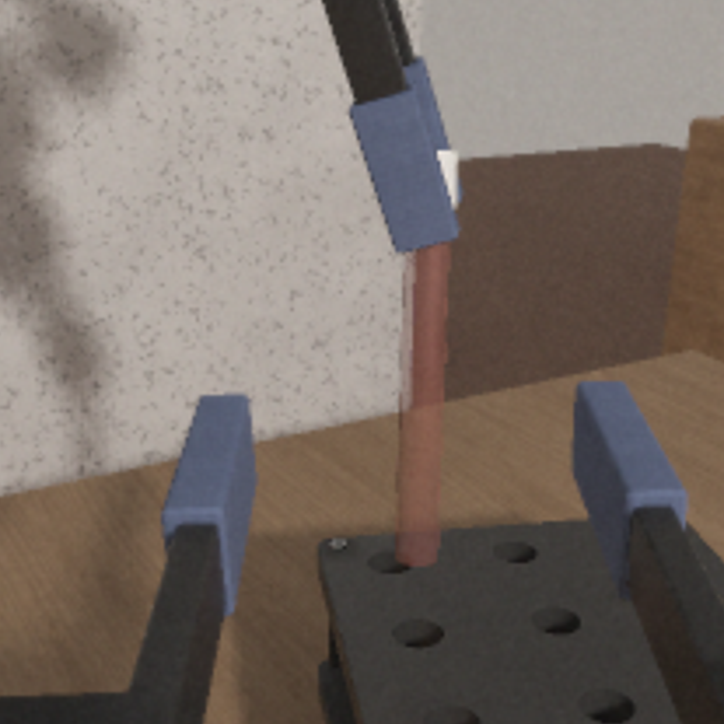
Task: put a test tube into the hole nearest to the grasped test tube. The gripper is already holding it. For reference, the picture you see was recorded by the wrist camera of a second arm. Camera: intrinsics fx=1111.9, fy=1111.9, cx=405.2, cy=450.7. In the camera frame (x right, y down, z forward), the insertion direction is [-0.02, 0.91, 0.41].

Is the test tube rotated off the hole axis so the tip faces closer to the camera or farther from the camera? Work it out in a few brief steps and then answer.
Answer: If it were straight, the test tube would be seen about 61° from end-on
It's seen about 71° from end-on
Its top leans 71 - 61 = 10° farther from the camera, so its tip points closer to the camera
=> Closer
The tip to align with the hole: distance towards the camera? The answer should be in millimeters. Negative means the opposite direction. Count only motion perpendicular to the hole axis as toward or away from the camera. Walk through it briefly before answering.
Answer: Tip at (416, 559), hole at (417, 633)
Gap along the axis ≈ 20.7 mm
Pushed straight in, it lands at (413, 639)
Its miss has a component of 6.2 px closer to the camera
Scale that way ≈ 2.44 px/mm
Offset = 6.2 / 2.44 = 2.5 mm
=> -2.5
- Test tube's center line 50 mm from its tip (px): (423, 333)
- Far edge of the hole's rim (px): (418, 619)
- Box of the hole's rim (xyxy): [392, 619, 443, 648]
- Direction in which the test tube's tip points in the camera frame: [-0.03, 0.97, 0.23]
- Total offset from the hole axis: 2.7 mm
